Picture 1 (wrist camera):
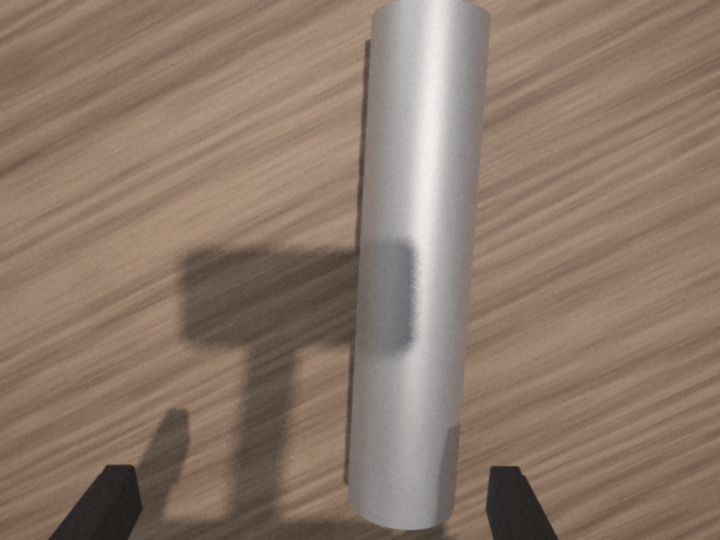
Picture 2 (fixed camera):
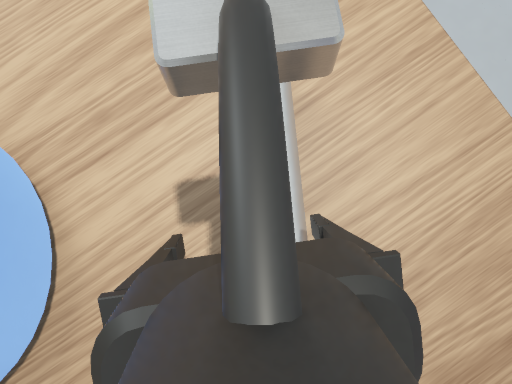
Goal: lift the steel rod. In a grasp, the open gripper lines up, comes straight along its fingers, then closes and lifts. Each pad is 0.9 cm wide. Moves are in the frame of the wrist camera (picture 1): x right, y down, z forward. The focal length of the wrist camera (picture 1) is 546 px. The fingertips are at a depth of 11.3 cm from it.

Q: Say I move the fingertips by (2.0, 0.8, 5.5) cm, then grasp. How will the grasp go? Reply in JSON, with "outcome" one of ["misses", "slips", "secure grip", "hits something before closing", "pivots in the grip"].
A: {"outcome": "pivots in the grip"}
